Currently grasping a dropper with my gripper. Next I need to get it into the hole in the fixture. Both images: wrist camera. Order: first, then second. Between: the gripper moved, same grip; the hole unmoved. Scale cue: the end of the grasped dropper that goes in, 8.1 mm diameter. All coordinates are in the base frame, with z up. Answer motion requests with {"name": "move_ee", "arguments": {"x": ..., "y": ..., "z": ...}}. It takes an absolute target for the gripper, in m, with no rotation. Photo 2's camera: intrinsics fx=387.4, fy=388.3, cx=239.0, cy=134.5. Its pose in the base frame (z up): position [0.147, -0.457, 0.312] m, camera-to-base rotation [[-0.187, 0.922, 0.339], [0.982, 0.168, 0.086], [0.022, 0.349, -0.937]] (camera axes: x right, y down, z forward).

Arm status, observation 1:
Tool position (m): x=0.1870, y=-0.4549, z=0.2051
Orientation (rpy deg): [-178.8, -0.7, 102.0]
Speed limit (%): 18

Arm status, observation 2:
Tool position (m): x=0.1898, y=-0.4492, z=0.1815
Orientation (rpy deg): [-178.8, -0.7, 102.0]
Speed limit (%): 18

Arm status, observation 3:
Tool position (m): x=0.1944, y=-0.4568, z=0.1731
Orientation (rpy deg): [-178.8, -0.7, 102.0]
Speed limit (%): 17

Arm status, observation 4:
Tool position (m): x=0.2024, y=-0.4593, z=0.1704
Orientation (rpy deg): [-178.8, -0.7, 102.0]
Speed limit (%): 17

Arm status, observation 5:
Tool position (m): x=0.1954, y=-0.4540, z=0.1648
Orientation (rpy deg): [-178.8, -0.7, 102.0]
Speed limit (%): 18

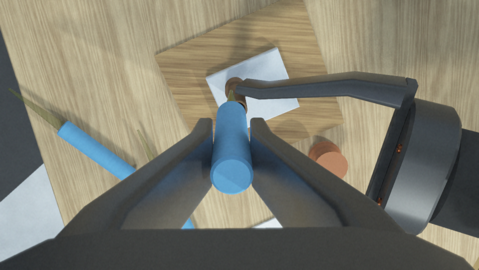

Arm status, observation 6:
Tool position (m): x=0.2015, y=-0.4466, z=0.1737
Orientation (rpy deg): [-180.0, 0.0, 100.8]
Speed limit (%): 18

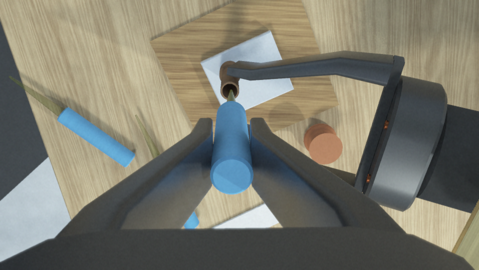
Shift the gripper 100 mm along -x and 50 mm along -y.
{"name": "move_ee", "arguments": {"x": 0.1015, "y": -0.4966, "z": 0.1737}}
